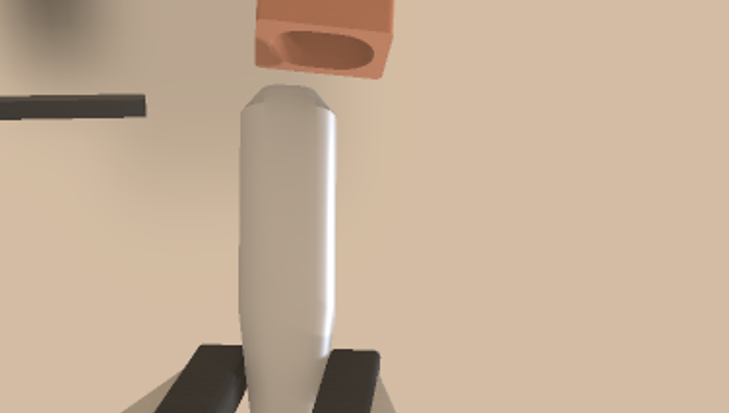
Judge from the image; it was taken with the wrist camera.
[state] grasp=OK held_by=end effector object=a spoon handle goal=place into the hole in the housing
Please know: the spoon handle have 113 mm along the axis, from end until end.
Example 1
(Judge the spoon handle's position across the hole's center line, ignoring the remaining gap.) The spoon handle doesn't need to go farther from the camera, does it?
No, it doesn't.
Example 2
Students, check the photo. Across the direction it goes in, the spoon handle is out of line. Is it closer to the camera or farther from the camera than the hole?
Farther
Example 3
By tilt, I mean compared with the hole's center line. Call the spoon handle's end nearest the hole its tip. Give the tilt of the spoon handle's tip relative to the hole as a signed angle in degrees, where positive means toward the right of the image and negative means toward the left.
-3°
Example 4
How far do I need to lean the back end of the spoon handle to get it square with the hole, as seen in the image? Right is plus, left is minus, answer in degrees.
-3°
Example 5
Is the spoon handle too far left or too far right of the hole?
left
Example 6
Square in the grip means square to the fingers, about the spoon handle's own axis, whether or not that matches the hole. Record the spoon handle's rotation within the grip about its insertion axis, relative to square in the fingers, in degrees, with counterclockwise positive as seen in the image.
-10°
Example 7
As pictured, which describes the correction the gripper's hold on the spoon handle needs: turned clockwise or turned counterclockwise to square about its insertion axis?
It needs to be turned counterclockwise.
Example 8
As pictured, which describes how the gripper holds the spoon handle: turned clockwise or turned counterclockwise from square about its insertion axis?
It's held turned clockwise from square.
